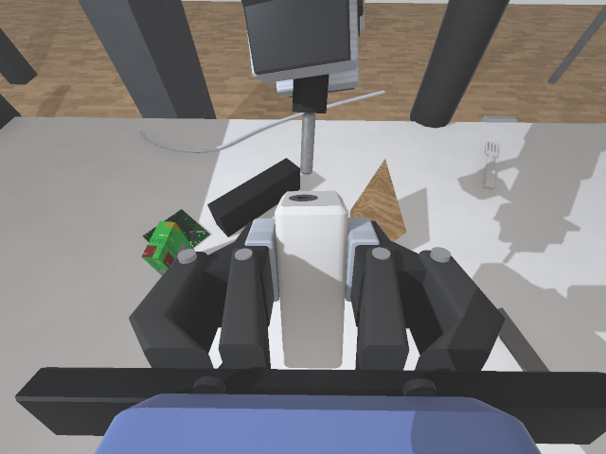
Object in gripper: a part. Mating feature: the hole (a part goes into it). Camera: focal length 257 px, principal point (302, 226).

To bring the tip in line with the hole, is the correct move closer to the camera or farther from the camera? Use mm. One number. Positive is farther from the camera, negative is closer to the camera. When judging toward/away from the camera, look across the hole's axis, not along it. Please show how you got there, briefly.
Tip at (306, 173), hole at (303, 197)
Gap along the axis ≈ 8.1 mm
Pushed straight in, it lands at (306, 197)
Its miss has a component of 0.2 px closer to the camera
Scale that way ≈ 0.69 px/mm
Offset = 0.2 / 0.69 = 0.3 mm
=> 0.3
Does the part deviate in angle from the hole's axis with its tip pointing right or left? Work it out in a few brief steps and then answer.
Tip at (306, 173)
20 mm back along its center line: (309, 105)
If it were straight, that would be at (305, 105)
The difference has a component of 4.4 px right
At about 3.39 px/mm, that's 4.4 / 3.39 = 1.3 mm
Its tail end leans asin(1.3 / 20) = 4° that way, so its tip points left
=> left
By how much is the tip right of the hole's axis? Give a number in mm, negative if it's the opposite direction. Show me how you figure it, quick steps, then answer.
Tip at (306, 173), hole at (303, 197)
Gap along the axis ≈ 8.1 mm
Pushed straight in, it lands at (306, 197)
Its miss has a component of 3.2 px right
Scale that way ≈ 2.98 px/mm
Offset = 3.2 / 2.98 = 1.1 mm
=> 1.1
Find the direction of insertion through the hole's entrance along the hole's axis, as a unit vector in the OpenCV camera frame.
[0.02, 0.94, 0.34]
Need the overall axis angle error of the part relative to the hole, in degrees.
6°
